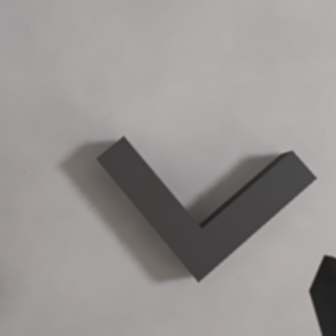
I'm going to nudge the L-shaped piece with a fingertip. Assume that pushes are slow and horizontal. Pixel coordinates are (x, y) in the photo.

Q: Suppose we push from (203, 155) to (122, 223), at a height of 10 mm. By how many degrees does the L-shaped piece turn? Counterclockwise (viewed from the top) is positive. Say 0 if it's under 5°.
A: 30
